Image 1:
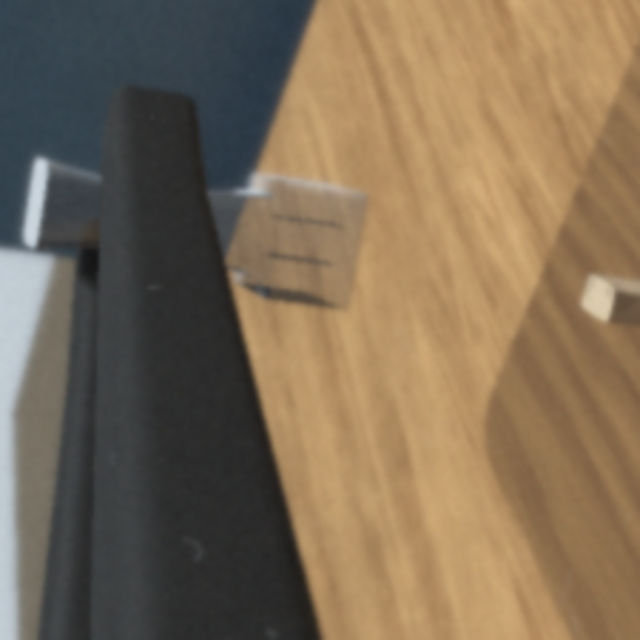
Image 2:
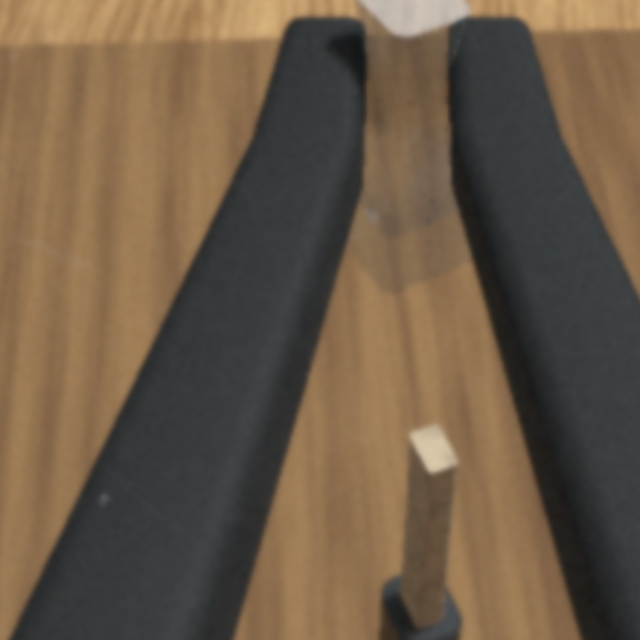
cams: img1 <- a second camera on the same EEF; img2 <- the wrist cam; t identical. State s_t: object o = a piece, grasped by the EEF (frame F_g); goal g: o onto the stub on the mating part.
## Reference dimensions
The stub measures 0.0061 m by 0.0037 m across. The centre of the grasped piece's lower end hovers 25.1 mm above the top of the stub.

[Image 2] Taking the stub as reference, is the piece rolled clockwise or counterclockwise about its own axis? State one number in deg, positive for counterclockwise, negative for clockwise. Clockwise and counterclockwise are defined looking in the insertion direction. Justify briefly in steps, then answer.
Across its leading end, its midline runs from (350, 254) to (446, 215)
Matched to the stub, that would run from (347, 249) to (450, 220)
So it's rolled about 7° counterclockwise
Final answer: 7

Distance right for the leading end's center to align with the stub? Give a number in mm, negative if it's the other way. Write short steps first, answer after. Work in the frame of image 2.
Leading end at (399, 234), stub at (433, 448)
Gap along the axis ≈ 25.1 mm
Pushed straight on, it lands at (392, 380)
Its miss has a component of 45.8 px left
Scale that way ≈ 8.43 px/mm
Offset = 45.8 / 8.43 = 5.4 mm
Final answer: 5.4

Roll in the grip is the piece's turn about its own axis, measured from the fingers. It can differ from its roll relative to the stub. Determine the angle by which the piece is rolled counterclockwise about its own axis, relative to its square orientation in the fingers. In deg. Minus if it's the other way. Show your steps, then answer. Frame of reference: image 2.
Across its leading end, its midline runs from (350, 254) to (446, 215)
Square in the fingers, that would run from (343, 233) to (455, 236)
So it's rolled about 31° counterclockwise
Final answer: 31

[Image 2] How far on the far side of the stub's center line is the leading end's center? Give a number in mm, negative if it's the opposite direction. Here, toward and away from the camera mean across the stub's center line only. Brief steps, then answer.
Image 2: leading end at (399, 234), stub at (433, 448)
Image 1: leading end at (337, 245), stub at (598, 297)
Let g be the gap along the axis, d the offset away from image 2's camera, and s the offset to the right in image 2
s ≈ -5.4 mm
In image 2 it looks 22.8 mm out along the axis: 0.6 g + 0.8 d + 0.02 s = 22.8
In image 1 it looks 27.3 mm out along the axis: 0.88 g + 0.37 d - 0.29 s = 27.3
Solving: g = 25.1 mm, d = 9.8 mm
Final answer: 9.8
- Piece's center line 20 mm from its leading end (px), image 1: (157, 219)
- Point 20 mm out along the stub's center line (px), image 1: (418, 272)
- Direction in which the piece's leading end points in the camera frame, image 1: [0.97, 0.14, 0.21]
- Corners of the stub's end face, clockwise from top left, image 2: (408, 433), (437, 424), (459, 463), (429, 473)
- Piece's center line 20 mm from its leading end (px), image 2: (406, 98)
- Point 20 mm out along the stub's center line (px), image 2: (442, 334)
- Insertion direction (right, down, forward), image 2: [-0.04, 0.76, 0.65]
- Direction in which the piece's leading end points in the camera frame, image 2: [-0.04, 0.76, 0.65]
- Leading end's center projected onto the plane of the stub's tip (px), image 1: (552, 275)

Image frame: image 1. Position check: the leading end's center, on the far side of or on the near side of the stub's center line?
Far side

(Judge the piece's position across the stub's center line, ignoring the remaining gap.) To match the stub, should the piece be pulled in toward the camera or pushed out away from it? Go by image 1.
Pulled in
